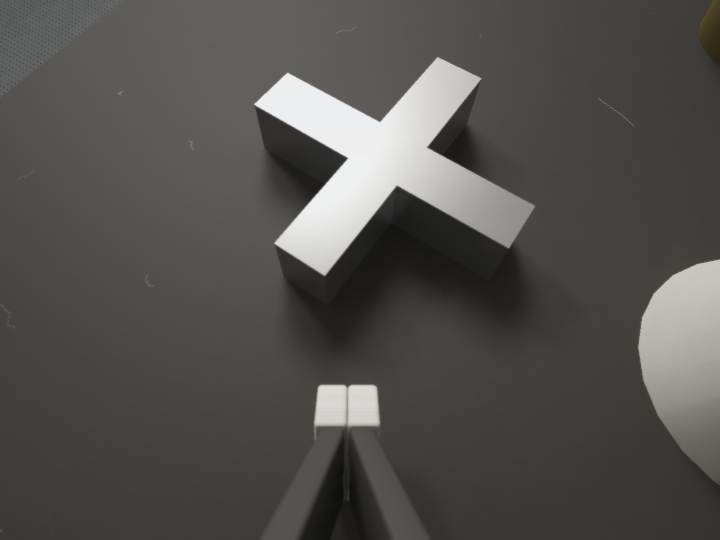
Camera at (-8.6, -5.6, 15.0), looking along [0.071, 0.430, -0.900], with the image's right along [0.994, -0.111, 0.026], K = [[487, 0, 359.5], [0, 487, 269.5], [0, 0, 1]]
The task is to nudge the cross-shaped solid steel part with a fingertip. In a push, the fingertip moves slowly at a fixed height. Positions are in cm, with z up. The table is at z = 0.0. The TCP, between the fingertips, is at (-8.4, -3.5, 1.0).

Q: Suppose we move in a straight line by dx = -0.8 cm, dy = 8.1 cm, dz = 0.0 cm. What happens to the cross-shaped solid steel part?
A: It slides, and turns clockwise by about 40° (seen from above).
